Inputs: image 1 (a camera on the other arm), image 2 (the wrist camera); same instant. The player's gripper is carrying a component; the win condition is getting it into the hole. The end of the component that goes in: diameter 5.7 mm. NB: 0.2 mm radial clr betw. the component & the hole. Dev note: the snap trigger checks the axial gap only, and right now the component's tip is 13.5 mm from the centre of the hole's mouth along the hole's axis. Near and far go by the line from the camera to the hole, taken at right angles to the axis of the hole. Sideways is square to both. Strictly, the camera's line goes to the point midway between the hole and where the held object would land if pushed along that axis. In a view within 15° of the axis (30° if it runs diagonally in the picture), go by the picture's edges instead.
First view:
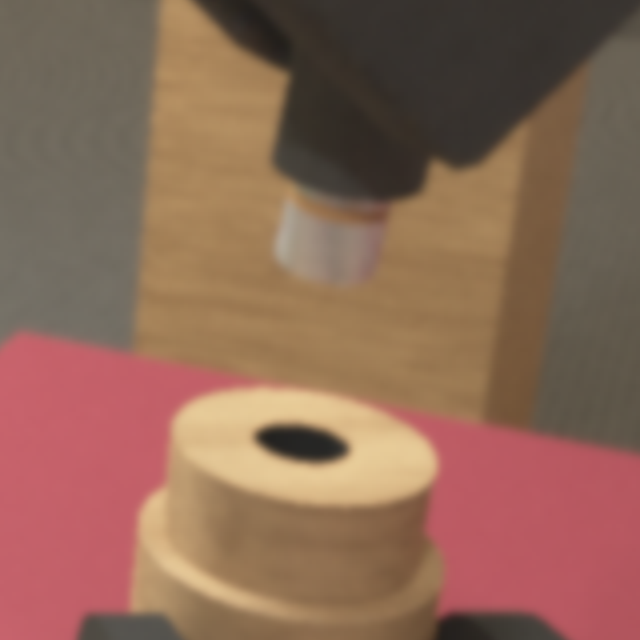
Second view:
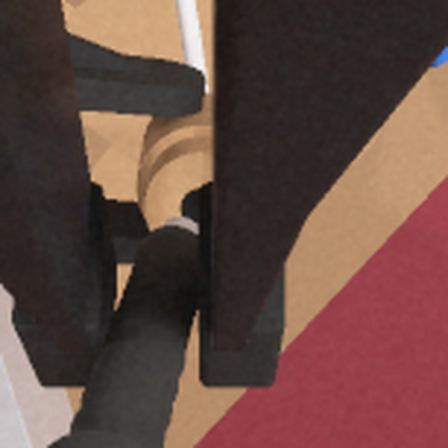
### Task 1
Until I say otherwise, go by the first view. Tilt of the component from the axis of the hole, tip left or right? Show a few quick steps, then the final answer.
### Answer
Tip at (325, 263)
10 mm back along its center line: (361, 109)
If it were straight, that would be at (346, 103)
The difference has a component of 15.4 px right
At about 18.61 px/mm, that's 15.4 / 18.61 = 0.8 mm
Its rear end leans asin(0.8 / 10) = 5° that way, so its tip points left
Answer: left
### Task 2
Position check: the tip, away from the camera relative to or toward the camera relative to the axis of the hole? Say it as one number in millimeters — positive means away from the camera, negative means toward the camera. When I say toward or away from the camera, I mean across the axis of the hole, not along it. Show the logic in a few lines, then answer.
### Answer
The first view: tip at (325, 263), hole at (301, 442)
The second view: tip at (180, 236), hole at (202, 208)
Let g be the gap along the axis, d the offset away from the first view's camera, and s the offset to the right in the first view
s ≈ -0.1 mm
In the first view it looks 10.8 mm out along the axis: 0.9 g + 0.44 d = 10.8
In the second view it looks -2.7 mm across the axis (right is positive): 0.88 d - 0.48 s = -2.7
Solving: g = 13.5 mm, d = -3.1 mm
Answer: -3.1
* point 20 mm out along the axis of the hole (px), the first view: (342, 146)
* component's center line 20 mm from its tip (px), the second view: (157, 311)
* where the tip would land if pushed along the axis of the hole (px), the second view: (182, 197)
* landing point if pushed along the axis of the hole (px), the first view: (297, 464)
